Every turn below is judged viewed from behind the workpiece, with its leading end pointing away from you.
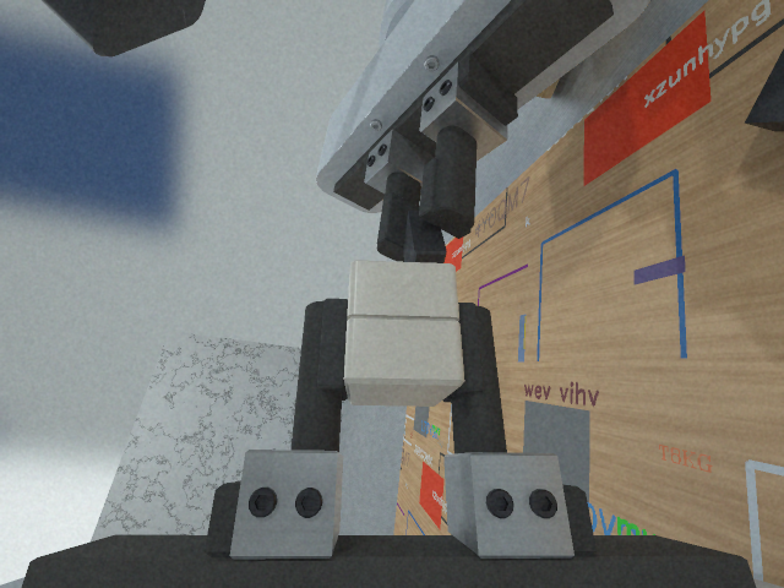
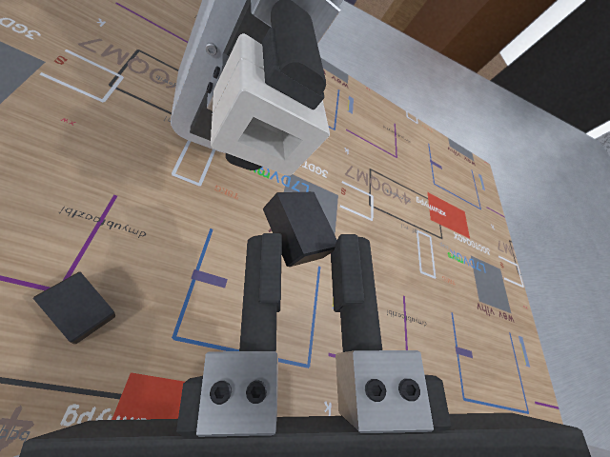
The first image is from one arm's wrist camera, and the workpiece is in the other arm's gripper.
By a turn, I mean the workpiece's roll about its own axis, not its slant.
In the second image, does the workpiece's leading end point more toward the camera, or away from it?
Away
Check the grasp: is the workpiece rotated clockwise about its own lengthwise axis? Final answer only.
Yes
